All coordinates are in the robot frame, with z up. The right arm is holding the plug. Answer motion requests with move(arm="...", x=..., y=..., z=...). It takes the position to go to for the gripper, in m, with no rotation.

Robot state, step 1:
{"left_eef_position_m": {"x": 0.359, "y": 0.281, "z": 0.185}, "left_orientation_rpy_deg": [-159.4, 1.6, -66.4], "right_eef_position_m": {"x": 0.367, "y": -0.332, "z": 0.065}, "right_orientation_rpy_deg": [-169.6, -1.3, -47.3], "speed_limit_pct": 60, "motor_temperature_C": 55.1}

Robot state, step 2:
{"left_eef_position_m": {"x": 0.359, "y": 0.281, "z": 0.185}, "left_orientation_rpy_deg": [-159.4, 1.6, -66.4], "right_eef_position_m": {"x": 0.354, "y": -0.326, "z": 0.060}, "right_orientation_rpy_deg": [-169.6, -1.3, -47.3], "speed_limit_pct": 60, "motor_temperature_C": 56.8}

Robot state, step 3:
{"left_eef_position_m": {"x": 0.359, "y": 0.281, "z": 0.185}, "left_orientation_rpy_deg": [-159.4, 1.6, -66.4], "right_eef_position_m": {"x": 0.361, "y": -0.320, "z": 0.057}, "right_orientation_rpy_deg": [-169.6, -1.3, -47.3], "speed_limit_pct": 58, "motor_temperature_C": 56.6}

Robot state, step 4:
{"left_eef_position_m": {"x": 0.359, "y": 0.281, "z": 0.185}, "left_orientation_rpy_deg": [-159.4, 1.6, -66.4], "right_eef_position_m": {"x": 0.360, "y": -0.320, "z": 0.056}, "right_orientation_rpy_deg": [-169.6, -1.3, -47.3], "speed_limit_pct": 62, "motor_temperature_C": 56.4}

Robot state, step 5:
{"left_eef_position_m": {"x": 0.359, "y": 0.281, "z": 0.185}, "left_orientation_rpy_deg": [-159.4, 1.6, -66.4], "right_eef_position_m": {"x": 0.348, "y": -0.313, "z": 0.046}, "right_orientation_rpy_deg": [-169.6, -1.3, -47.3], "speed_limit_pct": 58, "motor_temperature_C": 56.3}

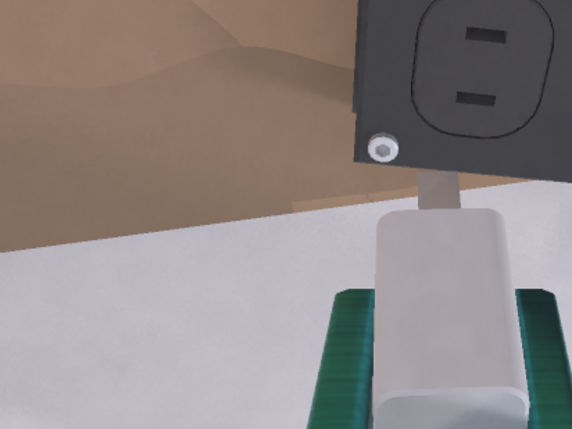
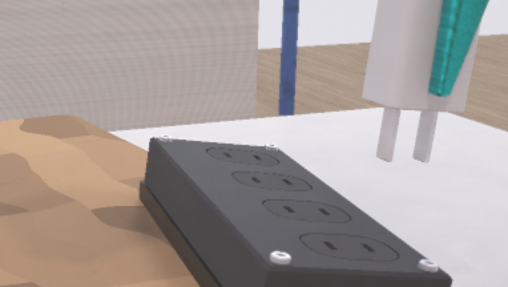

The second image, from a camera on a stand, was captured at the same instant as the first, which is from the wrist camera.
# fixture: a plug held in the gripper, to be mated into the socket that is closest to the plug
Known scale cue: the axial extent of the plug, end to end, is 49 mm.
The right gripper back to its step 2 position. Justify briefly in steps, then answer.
Now at {"x": 0.348, "y": -0.313, "z": 0.046}
Move by {"x": 0.006, "y": -0.013, "z": 0.014}
x: 0.348 + 0.006 = 0.354
y: -0.313 - 0.013 = -0.326
z: 0.046 + 0.014 = 0.060
So: move(arm="right", x=0.354, y=-0.326, z=0.060)

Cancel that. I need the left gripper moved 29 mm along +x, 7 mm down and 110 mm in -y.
move(arm="left", x=0.388, y=0.171, z=0.178)
